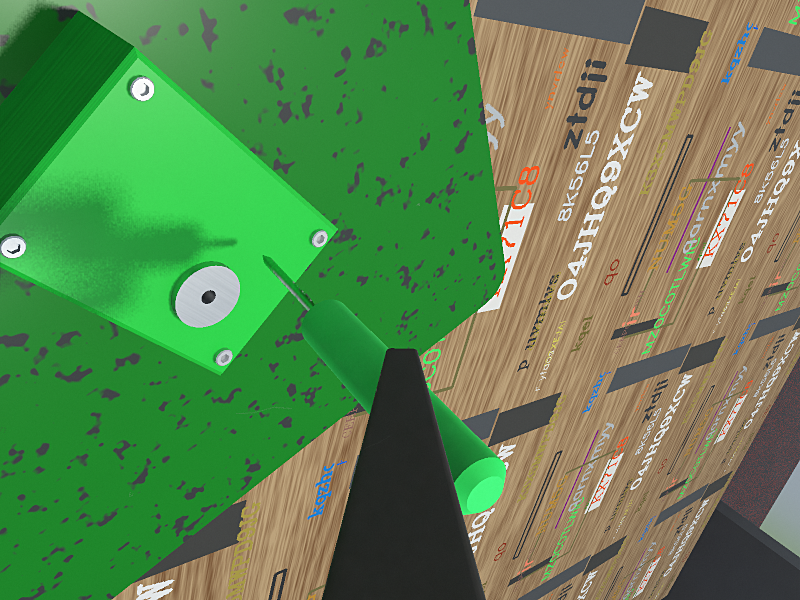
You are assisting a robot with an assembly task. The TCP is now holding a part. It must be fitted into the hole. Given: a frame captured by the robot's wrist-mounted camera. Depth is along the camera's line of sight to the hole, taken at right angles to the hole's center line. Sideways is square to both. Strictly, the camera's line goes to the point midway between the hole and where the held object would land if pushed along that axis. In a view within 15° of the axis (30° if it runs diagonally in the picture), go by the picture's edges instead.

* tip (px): (262, 255)
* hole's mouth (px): (208, 297)
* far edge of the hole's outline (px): (213, 301)
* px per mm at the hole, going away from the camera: 3.1
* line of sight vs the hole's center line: 40°
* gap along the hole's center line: 6.4 mm
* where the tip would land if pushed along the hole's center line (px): (249, 244)
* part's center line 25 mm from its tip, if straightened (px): (320, 304)

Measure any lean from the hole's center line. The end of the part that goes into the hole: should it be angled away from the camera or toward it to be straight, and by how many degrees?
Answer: Toward the camera, 9°

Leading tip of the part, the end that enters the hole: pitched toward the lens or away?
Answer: Away
